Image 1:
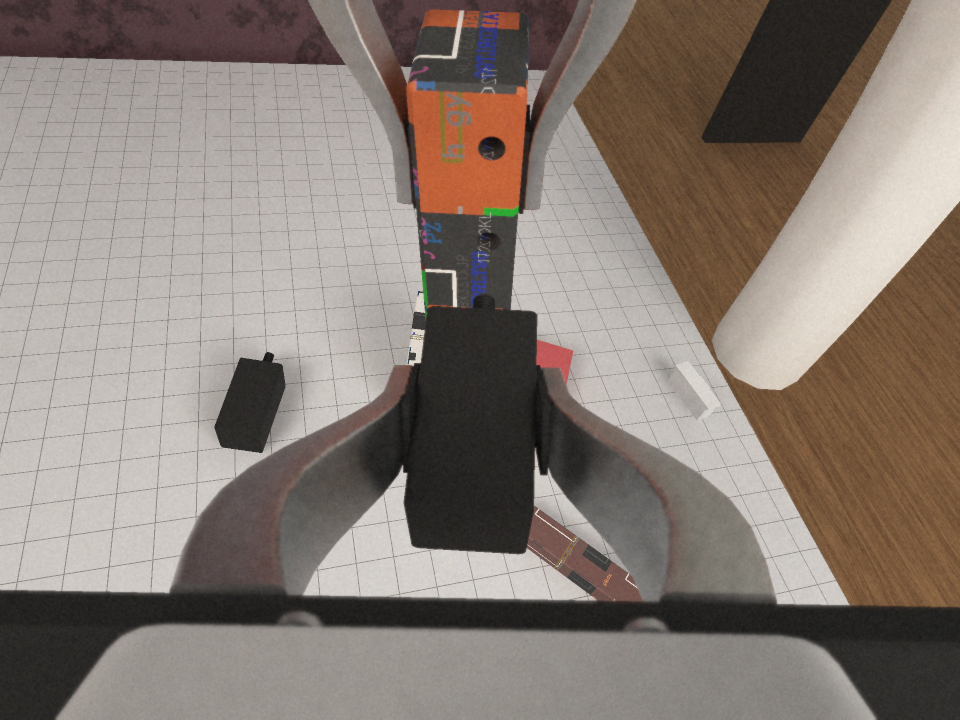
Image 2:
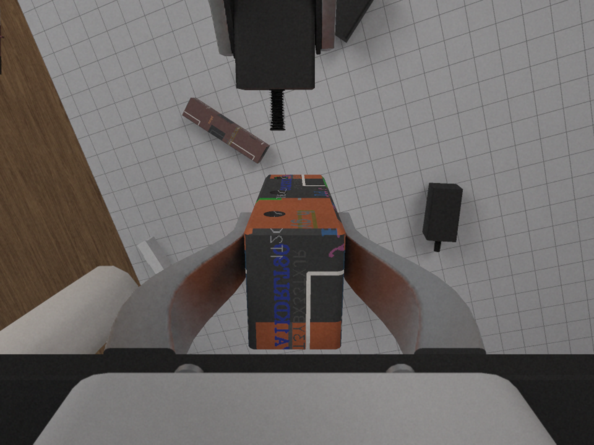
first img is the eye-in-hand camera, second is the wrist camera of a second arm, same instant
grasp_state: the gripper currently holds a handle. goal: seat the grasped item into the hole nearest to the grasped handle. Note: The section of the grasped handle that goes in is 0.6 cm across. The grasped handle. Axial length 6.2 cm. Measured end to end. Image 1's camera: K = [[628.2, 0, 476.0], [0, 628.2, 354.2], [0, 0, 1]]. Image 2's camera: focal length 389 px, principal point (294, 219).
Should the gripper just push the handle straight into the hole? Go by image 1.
Yes. It's lined up and straight, so push it straight in.
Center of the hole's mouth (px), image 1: (488, 241)
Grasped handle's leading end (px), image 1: (484, 301)
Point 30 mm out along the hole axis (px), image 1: (482, 321)
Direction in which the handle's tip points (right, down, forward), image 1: [0.06, -0.79, 0.62]
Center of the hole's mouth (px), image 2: (278, 192)
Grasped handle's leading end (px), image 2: (277, 130)
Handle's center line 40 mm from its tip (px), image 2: (275, 8)
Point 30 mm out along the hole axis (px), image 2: (277, 111)
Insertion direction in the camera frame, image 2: [0.00, 0.96, 0.29]
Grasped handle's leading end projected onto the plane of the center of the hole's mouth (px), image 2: (278, 192)
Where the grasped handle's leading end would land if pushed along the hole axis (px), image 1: (488, 240)
